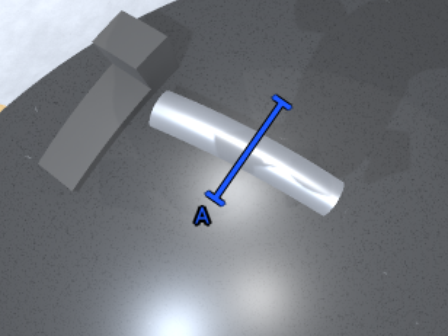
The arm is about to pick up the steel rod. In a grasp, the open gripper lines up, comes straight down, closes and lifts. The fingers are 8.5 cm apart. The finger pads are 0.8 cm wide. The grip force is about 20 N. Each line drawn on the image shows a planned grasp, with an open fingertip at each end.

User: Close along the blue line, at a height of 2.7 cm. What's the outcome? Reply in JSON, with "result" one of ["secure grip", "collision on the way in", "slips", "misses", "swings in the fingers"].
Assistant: {"result": "slips"}
